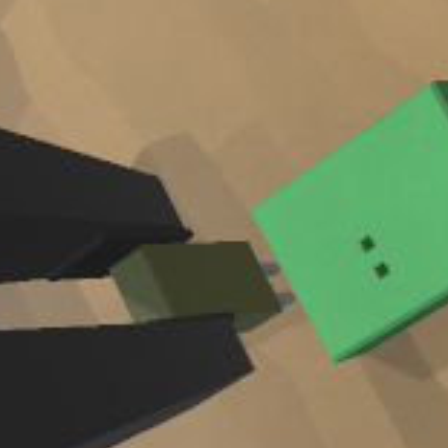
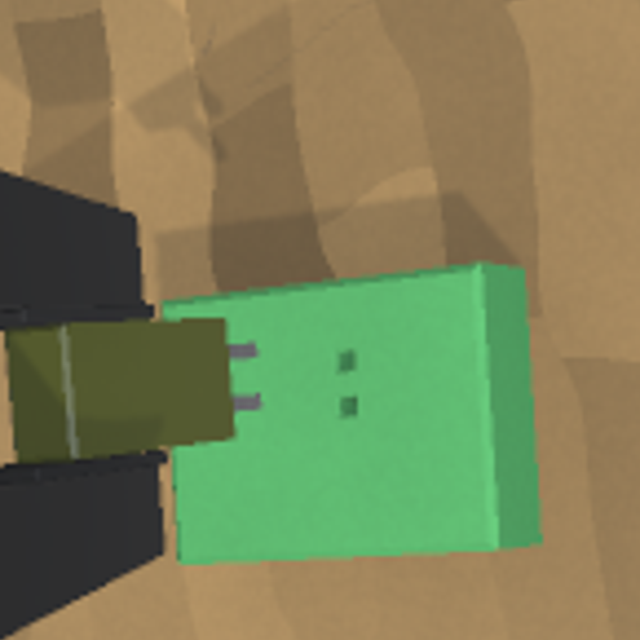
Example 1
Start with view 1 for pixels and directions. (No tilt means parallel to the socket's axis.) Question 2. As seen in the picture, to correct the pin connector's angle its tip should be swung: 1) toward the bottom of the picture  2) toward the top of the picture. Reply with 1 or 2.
2
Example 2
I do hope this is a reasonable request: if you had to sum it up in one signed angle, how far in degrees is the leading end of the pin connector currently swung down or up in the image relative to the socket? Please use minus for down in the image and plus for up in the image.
-3.1°
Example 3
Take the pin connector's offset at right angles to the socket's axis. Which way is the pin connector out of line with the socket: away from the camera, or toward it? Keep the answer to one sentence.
It is out of line away from the camera.
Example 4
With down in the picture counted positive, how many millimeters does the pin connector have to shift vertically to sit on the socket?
-0.9 mm
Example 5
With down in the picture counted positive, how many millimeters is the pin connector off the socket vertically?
0.9 mm
